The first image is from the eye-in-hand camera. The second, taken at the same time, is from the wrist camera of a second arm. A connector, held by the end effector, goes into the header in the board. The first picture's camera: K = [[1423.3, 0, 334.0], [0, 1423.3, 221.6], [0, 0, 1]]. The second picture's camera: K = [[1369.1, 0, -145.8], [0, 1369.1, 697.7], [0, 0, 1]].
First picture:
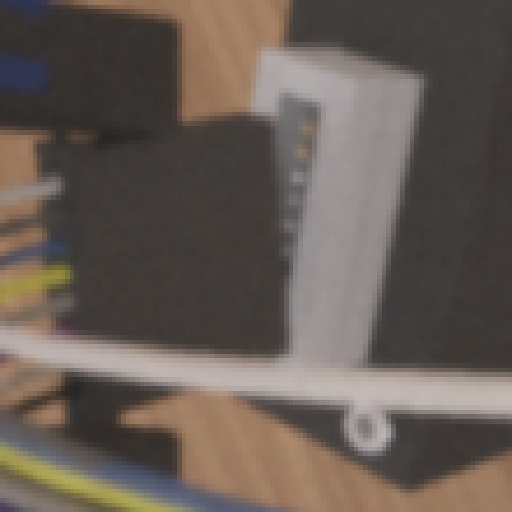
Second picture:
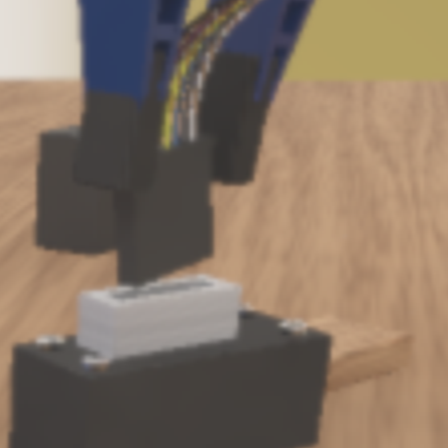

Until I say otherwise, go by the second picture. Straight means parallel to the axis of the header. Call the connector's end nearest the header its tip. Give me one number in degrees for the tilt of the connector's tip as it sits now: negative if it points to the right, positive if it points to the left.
-6°
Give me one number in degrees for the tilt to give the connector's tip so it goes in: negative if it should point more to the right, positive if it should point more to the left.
+6°
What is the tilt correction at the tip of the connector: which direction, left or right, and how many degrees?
Left, 6°
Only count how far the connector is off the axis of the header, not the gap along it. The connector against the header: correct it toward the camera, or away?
away
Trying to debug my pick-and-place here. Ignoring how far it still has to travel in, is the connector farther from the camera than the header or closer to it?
Closer
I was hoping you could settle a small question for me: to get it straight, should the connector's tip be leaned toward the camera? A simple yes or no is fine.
Yes
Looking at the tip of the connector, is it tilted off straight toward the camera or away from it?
Away
